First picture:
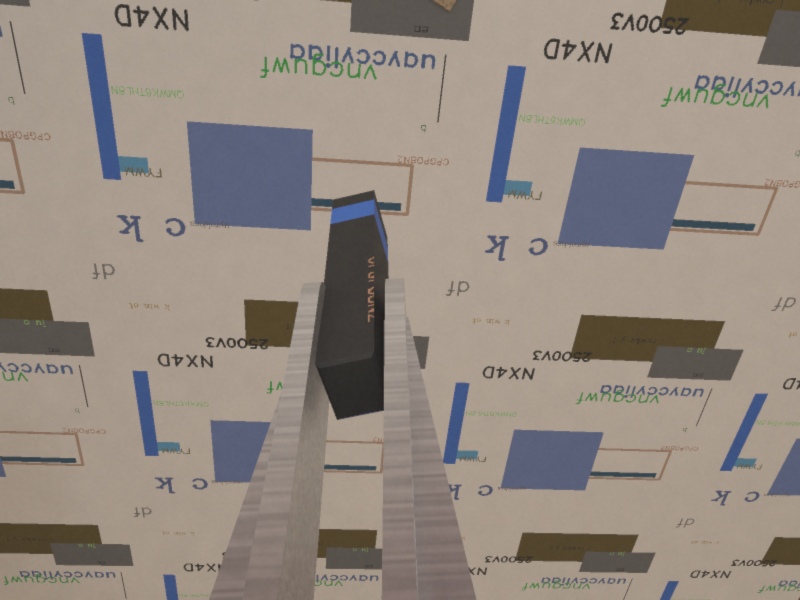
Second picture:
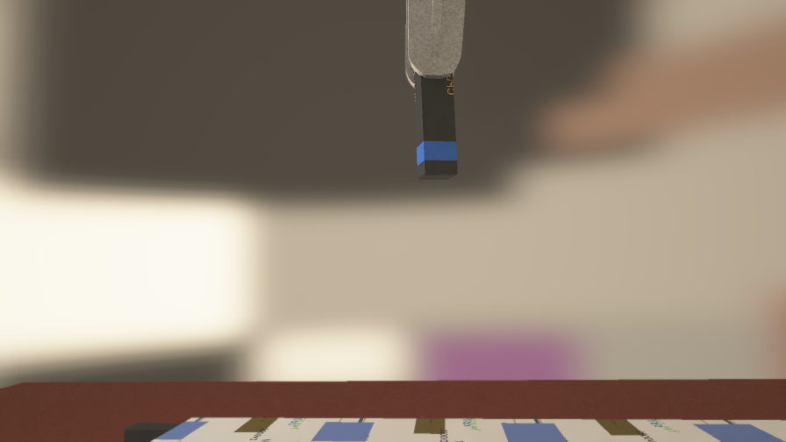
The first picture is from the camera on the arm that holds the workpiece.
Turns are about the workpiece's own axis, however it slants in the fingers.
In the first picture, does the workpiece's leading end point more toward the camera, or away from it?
away
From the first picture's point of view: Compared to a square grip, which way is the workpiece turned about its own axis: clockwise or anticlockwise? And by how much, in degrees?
anticlockwise, 10°
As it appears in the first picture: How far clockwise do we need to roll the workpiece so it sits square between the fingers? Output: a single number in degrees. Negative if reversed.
10
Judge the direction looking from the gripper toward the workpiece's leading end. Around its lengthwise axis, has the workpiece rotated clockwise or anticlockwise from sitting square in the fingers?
anticlockwise
